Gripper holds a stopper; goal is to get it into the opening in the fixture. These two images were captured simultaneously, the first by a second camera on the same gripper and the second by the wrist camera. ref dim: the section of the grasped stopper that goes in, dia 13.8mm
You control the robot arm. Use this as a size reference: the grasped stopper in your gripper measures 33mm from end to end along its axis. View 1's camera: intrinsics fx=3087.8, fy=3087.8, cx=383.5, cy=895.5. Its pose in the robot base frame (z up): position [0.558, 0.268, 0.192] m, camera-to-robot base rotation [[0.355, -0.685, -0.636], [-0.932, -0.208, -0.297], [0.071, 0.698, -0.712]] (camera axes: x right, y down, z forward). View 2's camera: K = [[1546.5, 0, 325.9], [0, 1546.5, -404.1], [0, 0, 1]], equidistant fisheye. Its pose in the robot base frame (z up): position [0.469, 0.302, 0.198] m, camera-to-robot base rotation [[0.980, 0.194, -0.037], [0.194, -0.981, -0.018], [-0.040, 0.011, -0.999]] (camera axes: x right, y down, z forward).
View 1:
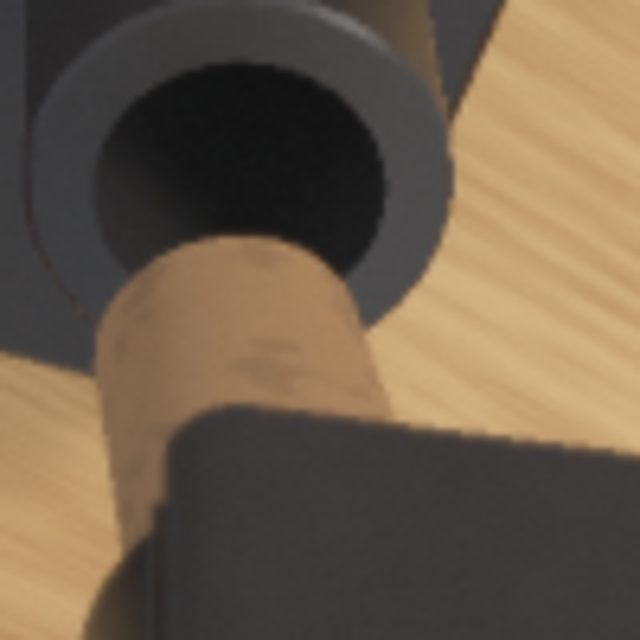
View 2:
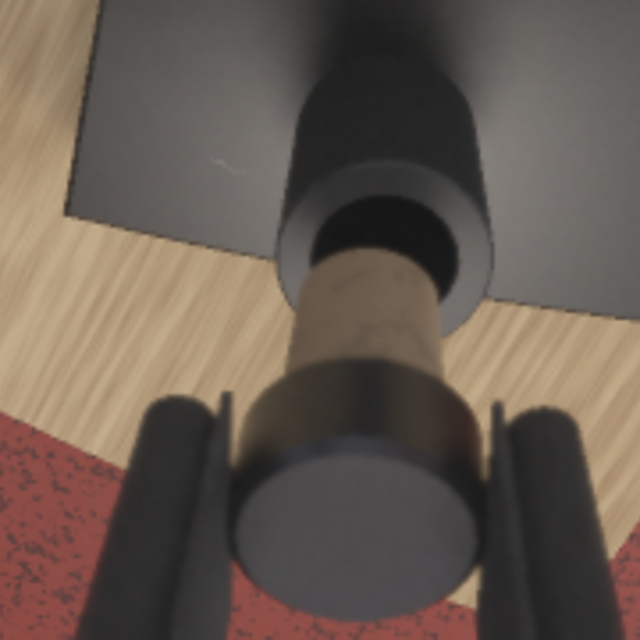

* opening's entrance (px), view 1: [239, 194]
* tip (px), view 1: [227, 351]
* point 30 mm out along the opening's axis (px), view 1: [266, 568]
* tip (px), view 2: [367, 307]
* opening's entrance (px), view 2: [384, 261]
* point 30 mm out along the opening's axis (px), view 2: [382, 415]
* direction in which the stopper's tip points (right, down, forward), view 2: [0.05, -0.13, 0.99]
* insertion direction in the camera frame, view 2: [0.04, -0.01, 1.00]
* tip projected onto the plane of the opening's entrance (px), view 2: [369, 254]
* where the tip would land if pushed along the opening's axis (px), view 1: [219, 218]
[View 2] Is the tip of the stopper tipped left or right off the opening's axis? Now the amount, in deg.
0°
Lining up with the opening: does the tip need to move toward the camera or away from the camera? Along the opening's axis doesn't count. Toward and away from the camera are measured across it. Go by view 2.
away
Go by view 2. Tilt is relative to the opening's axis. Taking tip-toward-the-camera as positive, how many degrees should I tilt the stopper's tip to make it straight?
-7 degrees
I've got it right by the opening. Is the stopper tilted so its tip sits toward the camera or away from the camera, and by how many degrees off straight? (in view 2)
Tip toward the camera, 7°
